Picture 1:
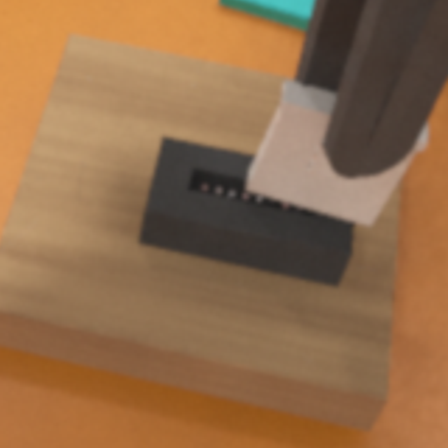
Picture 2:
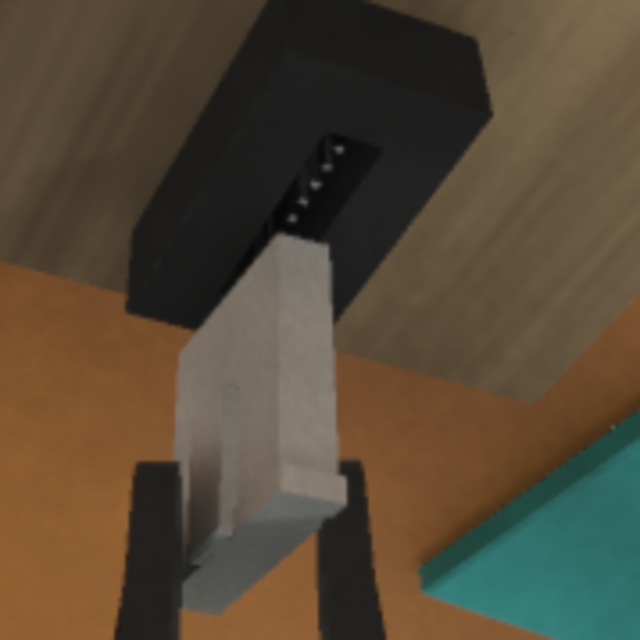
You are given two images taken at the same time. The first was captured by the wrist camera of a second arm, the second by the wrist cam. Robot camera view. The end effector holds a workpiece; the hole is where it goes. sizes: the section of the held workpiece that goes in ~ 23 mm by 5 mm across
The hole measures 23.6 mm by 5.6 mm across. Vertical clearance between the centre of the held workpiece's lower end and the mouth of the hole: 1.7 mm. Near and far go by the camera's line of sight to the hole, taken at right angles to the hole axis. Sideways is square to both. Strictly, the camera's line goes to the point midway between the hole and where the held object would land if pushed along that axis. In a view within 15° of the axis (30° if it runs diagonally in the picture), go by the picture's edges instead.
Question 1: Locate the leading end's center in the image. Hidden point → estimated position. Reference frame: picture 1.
(309, 199)
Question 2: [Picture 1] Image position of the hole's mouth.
(254, 191)
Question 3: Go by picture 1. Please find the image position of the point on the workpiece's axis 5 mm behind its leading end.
(318, 180)
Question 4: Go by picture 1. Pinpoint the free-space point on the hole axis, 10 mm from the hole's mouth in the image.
(265, 154)
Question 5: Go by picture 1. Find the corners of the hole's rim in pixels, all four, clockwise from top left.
(192, 167), (319, 194), (317, 217), (187, 189)
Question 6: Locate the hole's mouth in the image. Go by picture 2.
(298, 223)
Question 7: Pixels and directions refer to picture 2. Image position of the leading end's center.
(250, 300)
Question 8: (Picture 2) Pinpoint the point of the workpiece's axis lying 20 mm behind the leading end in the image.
(248, 524)
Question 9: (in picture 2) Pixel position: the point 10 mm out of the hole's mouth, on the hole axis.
(302, 318)
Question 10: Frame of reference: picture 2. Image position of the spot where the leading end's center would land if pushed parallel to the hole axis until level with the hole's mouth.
(250, 285)
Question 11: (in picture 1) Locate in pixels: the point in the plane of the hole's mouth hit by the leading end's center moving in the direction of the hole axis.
(306, 205)
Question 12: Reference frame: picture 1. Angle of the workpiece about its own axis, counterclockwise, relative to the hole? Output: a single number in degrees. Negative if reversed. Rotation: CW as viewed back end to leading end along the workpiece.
0
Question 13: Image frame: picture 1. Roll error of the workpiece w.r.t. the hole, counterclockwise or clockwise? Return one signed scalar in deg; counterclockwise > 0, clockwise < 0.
0
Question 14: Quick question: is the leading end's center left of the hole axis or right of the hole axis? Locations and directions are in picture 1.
right
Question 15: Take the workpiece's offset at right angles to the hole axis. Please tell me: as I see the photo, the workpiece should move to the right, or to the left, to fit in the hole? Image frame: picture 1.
To the left
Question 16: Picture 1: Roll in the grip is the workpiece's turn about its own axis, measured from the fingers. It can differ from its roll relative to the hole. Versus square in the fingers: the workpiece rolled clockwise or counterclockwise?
clockwise
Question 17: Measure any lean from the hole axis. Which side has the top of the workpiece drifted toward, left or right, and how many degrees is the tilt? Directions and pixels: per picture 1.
Right, 6°
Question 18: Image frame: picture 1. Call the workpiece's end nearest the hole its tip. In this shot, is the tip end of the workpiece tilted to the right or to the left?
It's tilted to the left.
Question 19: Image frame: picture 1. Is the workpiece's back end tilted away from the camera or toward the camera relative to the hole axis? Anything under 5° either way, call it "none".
none
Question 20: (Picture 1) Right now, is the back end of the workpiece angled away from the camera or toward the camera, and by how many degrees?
Away from the camera, 3 degrees
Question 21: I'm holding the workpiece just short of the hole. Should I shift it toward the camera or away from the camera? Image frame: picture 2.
I should shift it toward the camera.
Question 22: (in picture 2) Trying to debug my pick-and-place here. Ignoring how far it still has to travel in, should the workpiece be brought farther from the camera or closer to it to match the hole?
Closer
